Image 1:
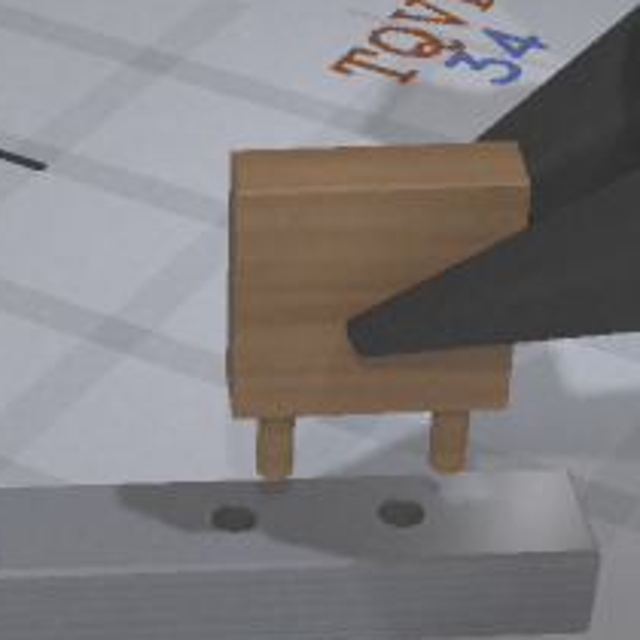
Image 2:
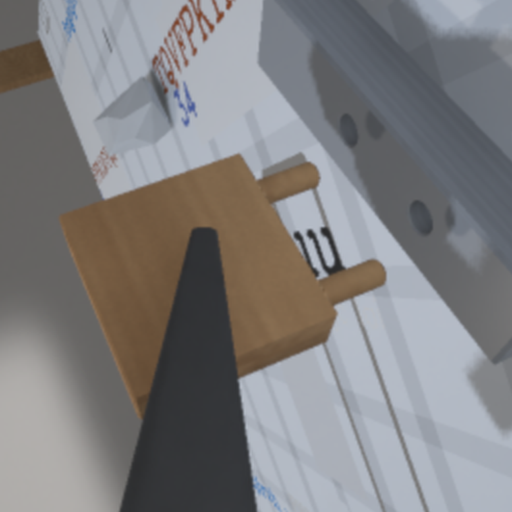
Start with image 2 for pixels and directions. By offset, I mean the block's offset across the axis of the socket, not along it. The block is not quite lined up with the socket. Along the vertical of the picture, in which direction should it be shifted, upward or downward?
Upward
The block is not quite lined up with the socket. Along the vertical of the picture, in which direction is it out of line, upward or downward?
Downward
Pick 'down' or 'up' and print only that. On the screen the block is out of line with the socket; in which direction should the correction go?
up
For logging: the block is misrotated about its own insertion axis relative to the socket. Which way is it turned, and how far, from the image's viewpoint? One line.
clockwise 2 degrees
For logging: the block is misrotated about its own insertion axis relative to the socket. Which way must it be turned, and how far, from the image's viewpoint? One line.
counterclockwise 2 degrees
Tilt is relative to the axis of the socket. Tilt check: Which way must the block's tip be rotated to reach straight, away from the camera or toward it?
The tip must be rotated 2° away from the camera.
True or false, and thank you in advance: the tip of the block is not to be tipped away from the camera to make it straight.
False
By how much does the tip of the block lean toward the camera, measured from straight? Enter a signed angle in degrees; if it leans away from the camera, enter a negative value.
2°
